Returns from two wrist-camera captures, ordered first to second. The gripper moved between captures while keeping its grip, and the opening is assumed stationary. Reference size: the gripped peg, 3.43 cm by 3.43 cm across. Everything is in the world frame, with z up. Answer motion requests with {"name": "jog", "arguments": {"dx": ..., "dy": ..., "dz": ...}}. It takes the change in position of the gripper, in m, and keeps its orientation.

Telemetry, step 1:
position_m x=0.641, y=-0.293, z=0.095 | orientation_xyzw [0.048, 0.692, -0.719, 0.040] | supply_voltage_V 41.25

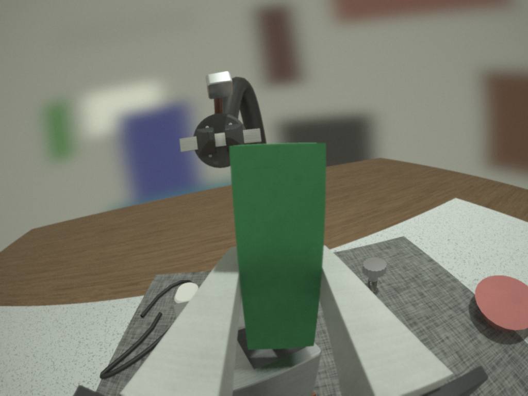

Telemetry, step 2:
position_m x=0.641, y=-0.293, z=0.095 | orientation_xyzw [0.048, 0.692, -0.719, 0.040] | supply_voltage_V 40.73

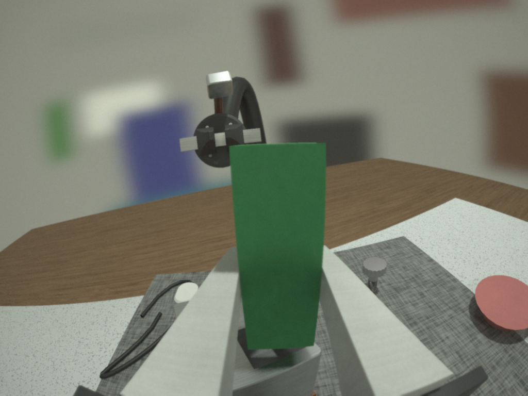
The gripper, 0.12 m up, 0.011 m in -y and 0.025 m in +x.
{"name": "jog", "arguments": {"dx": 0.025, "dy": -0.011, "dz": 0.120}}

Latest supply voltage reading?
40.73 V
